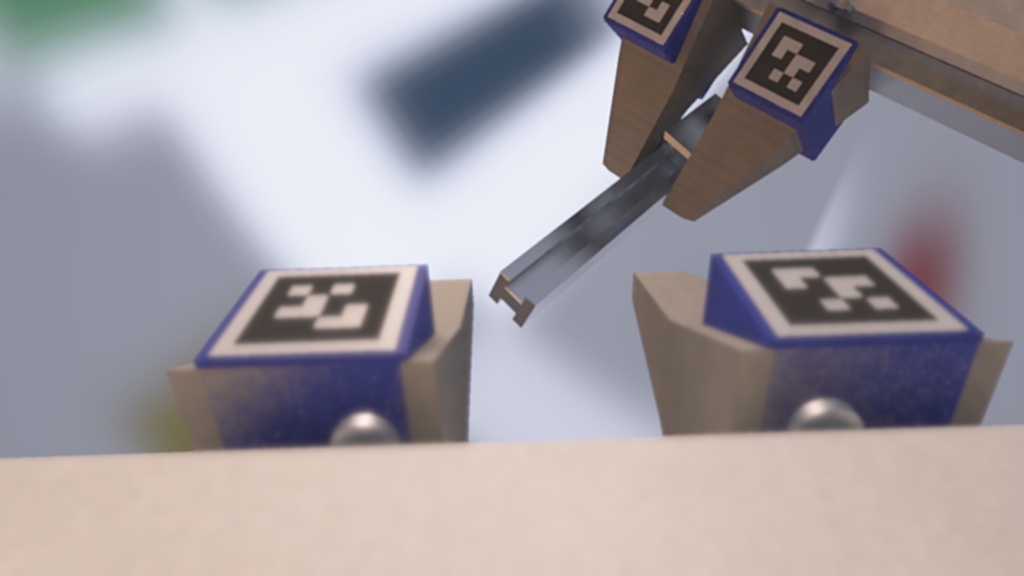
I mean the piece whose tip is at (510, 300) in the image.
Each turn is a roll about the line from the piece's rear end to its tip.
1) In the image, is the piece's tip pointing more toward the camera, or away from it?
toward
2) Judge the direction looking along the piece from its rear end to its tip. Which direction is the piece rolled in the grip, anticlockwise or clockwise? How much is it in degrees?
14° anticlockwise
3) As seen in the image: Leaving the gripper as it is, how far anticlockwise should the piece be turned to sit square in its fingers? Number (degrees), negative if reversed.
14
